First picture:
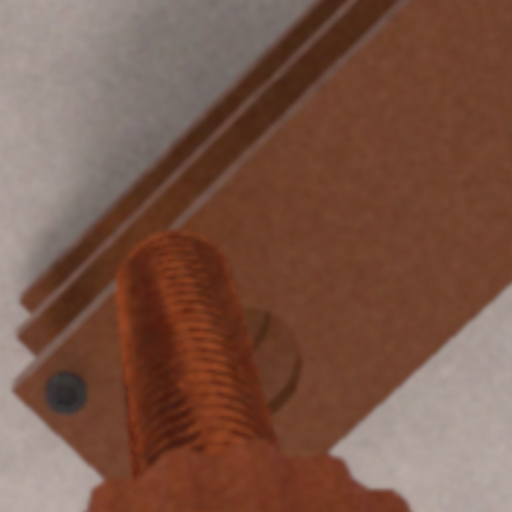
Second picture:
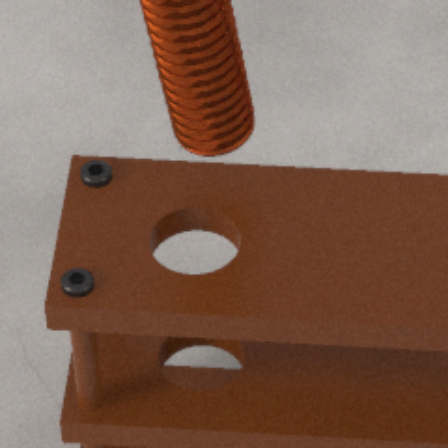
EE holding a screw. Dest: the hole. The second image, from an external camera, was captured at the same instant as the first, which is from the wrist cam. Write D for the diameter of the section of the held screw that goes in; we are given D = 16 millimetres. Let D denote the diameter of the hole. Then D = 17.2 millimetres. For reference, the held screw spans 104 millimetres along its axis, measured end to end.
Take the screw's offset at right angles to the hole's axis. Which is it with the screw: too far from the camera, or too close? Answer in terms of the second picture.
Too far from the camera, 17.4 mm.
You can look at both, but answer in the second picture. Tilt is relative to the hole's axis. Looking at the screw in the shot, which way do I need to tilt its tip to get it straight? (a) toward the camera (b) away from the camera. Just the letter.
a
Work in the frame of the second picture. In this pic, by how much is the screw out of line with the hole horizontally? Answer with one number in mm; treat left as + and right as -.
-4.7 mm
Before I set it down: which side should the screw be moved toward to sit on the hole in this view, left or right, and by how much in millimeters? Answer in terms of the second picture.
Left, 4.7 millimeters
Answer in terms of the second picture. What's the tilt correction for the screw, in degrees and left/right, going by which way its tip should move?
7° left
